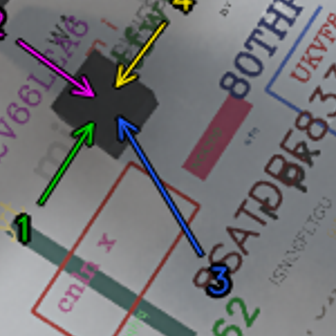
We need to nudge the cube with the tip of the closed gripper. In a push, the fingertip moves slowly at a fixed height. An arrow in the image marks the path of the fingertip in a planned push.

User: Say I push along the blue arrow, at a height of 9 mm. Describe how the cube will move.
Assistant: It slides along with almost no turn.
